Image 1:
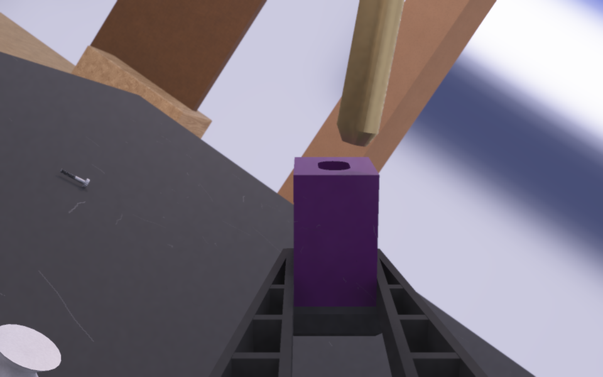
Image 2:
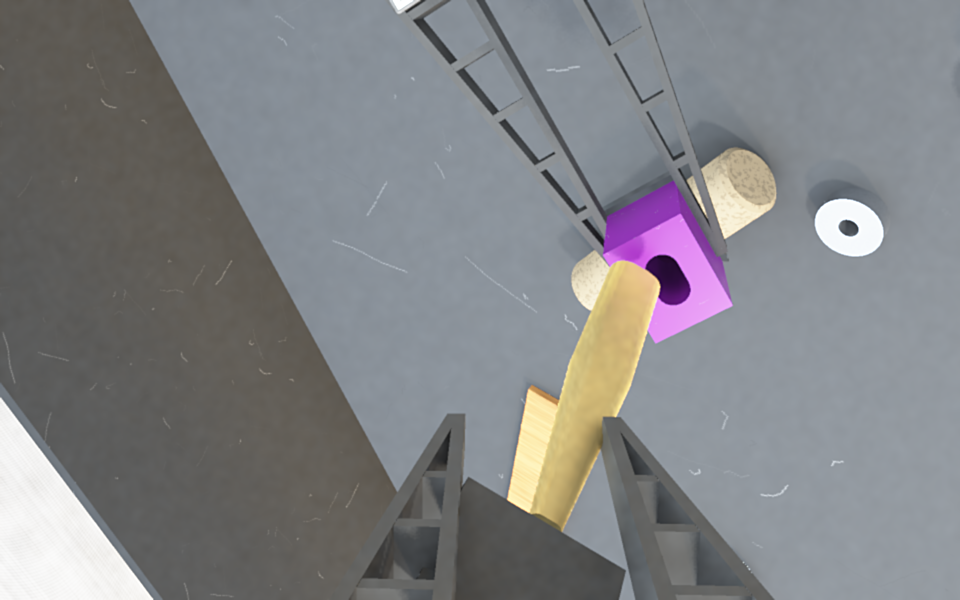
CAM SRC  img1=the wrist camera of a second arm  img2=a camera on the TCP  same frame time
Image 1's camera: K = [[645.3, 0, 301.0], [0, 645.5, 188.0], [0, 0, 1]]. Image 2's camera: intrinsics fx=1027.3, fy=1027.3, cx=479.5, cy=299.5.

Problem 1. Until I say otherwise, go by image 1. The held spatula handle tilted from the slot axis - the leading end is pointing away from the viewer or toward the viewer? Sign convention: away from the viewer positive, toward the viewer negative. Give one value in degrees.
-1.4
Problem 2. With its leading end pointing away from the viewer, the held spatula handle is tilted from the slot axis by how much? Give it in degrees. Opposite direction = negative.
-1.4
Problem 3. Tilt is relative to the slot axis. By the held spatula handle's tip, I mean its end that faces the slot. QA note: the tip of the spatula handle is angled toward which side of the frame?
Left
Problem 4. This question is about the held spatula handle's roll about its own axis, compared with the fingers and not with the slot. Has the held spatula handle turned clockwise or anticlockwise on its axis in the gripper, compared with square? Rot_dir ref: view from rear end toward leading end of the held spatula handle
clockwise
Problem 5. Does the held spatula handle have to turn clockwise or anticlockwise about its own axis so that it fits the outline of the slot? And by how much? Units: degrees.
clockwise, 30.6 degrees
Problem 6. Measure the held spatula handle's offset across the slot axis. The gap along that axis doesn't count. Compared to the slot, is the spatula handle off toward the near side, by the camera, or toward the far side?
Toward the near side, 7.1 mm.
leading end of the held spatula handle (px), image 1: (354, 143)
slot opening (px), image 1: (333, 165)
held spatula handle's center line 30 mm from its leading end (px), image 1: (376, 28)
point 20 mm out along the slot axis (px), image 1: (334, 93)
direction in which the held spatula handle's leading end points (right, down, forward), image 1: [-0.17, 0.97, 0.20]
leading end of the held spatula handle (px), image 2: (636, 274)
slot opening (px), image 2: (667, 280)
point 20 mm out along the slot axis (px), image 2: (669, 308)
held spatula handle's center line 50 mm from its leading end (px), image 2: (600, 372)
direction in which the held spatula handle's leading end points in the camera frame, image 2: [0.28, -0.43, 0.86]
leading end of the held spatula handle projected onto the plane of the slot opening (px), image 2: (636, 264)
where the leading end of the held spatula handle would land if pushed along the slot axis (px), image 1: (353, 170)
